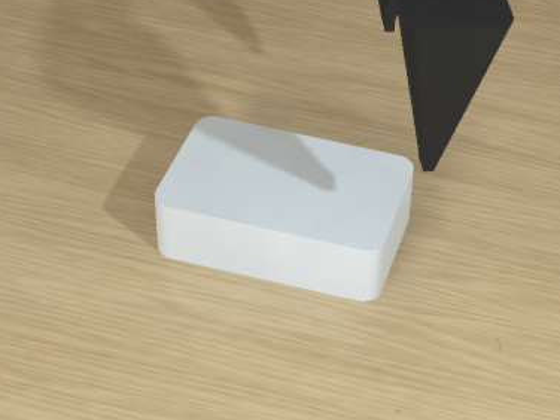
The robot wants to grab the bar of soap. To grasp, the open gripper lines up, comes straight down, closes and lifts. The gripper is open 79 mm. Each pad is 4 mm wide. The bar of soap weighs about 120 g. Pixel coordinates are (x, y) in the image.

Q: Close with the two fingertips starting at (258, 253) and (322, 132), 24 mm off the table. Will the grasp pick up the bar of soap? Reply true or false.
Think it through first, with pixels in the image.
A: Way in: clear.
The fingers overlap it by 4 mm from their tips.
Width at the pads: 59 mm
Once gripped, the pads press on it head-on.
Weight: about 120 g
Center of mass: (286, 206), 3 mm horizontally from the middle of where it's gripped
The pads can hold that.
Answer: true
